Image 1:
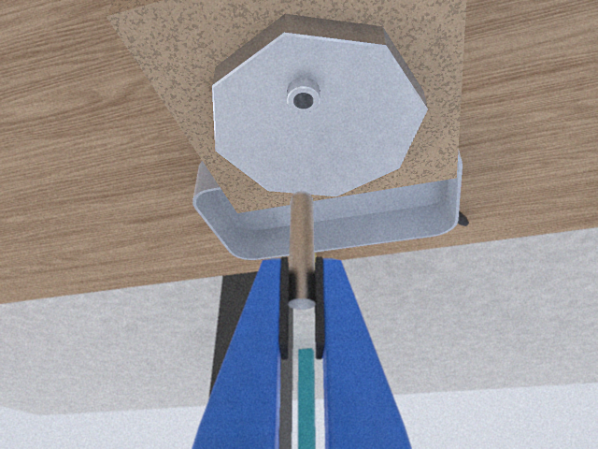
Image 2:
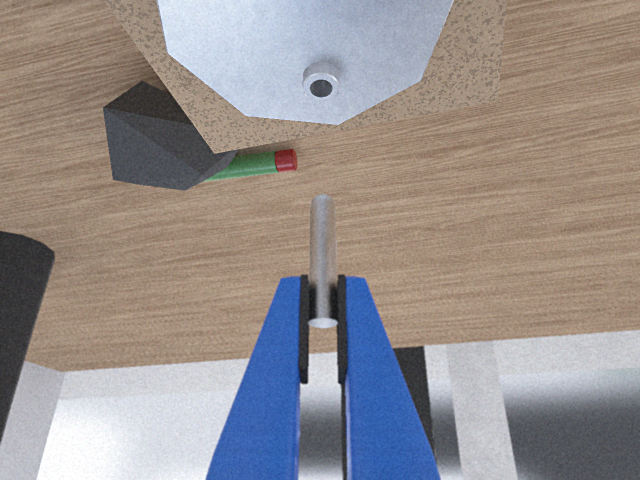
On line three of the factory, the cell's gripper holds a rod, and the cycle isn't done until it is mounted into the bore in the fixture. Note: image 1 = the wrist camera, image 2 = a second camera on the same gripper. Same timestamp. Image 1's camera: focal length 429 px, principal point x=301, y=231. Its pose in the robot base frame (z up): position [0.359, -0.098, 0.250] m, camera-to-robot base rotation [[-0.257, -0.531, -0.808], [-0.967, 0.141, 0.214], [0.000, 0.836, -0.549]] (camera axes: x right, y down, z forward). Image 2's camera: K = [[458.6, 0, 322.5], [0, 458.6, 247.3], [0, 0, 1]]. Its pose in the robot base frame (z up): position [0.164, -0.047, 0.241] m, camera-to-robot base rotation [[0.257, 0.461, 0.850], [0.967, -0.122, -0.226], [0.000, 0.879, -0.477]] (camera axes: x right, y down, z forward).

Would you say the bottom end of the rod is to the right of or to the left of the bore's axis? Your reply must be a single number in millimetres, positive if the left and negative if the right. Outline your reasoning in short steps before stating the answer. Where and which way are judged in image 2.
Leading end at x=322, y=196, bore at x=321, y=88
Gap along the axis ≈ 40.8 mm
Pushed straight in, it lands at x=322, y=88
Its miss has a component of 1.8 px to the right
Scale that way ≈ 3.22 px/mm
Offset = 1.8 / 3.22 = 0.6 mm
Final answer: -0.6
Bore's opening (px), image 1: x=303, y=100
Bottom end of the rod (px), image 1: x=301, y=193
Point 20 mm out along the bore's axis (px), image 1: x=303, y=142
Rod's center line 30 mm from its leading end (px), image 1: x=301, y=284
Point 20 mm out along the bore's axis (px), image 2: x=321, y=137
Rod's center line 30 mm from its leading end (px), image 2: x=323, y=301
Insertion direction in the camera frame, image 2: [0.00, -0.88, 0.48]
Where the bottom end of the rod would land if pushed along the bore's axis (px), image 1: x=301, y=101
